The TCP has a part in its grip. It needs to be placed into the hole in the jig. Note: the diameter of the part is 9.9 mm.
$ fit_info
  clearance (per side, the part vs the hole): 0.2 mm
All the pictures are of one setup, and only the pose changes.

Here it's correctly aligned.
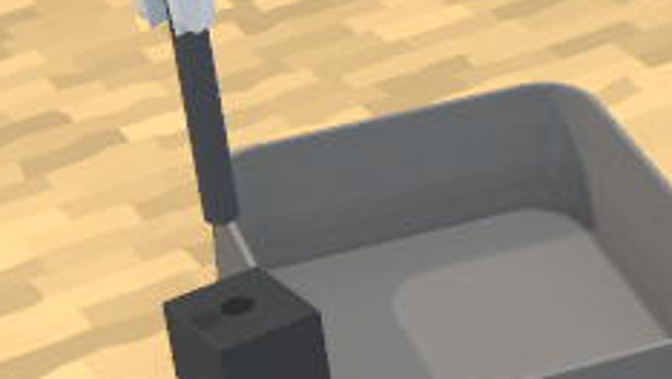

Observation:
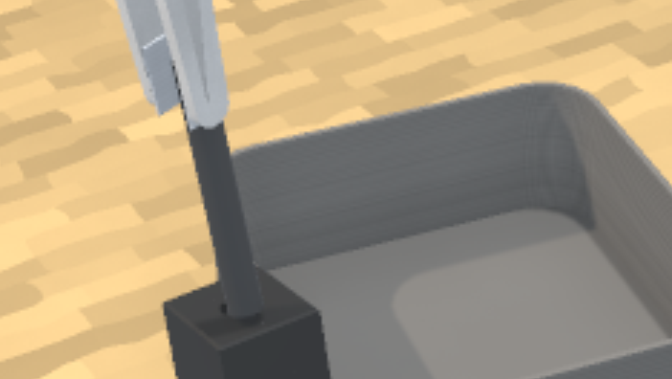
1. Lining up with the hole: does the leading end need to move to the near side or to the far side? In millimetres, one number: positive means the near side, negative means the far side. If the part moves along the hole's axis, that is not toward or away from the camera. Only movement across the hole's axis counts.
-8

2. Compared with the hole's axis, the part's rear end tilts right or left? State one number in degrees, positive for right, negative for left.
-2.6

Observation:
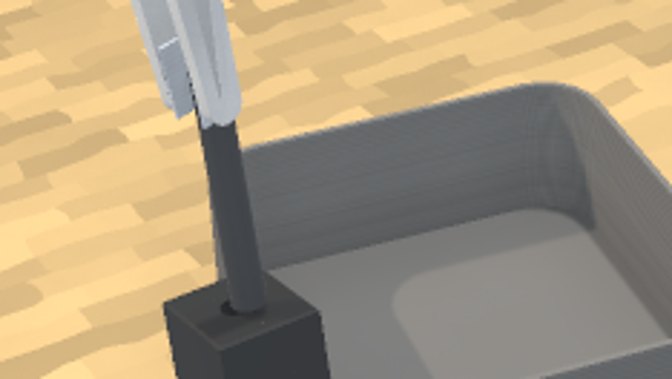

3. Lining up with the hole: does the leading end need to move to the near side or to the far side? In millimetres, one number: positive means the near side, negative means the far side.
-5

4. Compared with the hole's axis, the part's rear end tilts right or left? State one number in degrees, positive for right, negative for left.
-0.5

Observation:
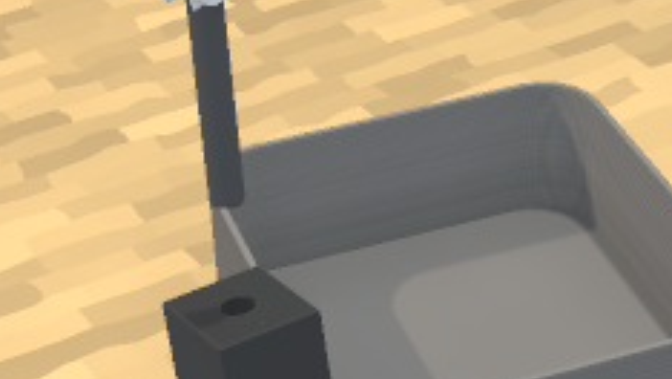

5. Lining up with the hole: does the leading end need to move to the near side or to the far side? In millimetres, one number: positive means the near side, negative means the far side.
+2

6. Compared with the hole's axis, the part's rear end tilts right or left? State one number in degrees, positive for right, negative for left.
+3.3

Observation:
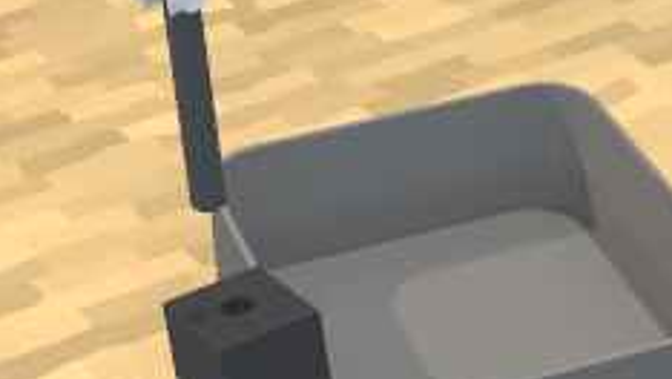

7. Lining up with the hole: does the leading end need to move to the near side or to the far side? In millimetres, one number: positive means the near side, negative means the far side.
+3

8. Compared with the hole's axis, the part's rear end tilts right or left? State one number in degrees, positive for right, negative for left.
+2.1

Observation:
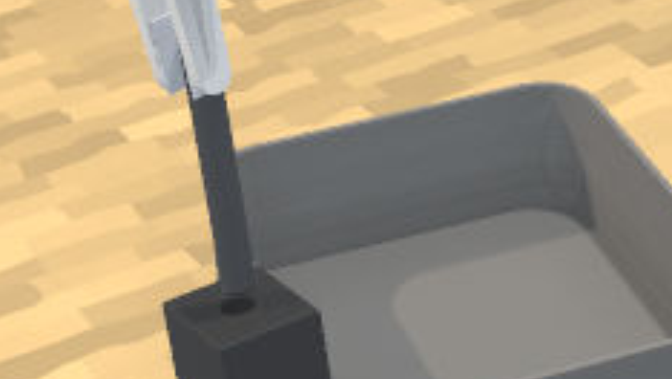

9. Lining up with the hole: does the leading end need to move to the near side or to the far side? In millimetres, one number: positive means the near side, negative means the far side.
+1

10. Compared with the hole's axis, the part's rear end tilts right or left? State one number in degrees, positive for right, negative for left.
-0.1

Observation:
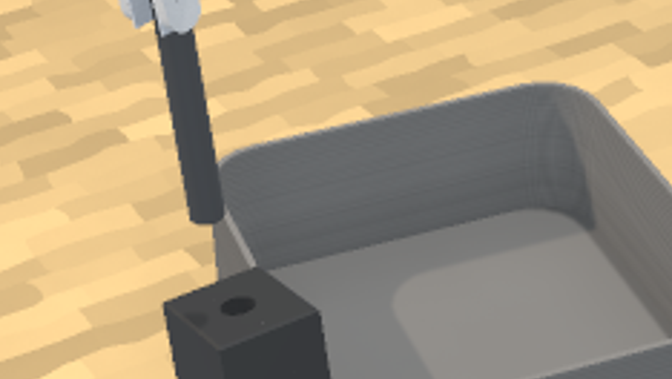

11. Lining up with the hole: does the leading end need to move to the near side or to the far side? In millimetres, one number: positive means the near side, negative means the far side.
+1

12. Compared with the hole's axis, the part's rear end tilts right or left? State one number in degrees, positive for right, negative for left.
0.0

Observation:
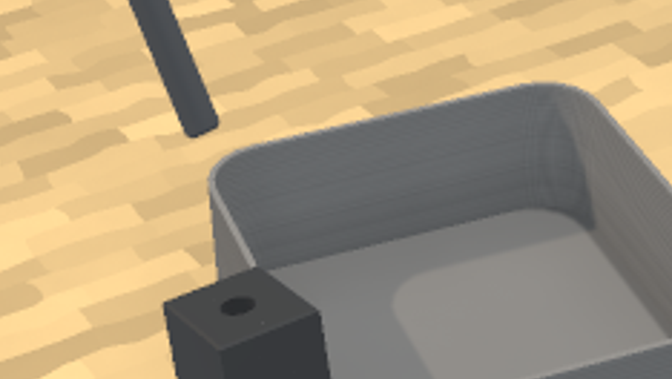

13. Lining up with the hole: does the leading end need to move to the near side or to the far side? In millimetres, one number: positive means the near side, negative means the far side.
+3

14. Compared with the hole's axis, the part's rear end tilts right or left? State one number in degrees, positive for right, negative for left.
-12.9
